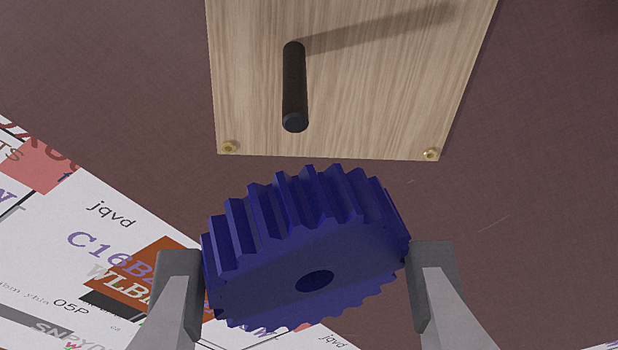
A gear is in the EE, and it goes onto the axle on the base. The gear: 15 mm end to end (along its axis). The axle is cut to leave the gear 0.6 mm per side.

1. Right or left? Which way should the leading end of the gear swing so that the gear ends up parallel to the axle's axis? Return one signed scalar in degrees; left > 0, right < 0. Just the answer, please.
-15

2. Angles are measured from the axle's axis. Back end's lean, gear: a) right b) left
a

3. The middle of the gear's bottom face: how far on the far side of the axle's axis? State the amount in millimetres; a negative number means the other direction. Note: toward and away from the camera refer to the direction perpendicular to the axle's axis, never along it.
+1

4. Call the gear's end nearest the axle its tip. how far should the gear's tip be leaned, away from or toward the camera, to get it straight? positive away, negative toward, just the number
+3°

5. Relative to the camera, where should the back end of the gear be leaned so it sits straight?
Toward the camera
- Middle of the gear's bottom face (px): (297, 231)
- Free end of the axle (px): (295, 124)
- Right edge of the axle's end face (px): (306, 124)
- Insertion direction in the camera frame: [-0.03, -0.72, 0.69]
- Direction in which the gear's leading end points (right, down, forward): [-0.29, -0.73, 0.62]
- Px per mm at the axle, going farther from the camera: 2.4
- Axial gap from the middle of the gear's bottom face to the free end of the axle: 42 mm
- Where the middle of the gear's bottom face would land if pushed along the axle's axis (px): (295, 126)
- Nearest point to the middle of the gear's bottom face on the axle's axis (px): (297, 229)
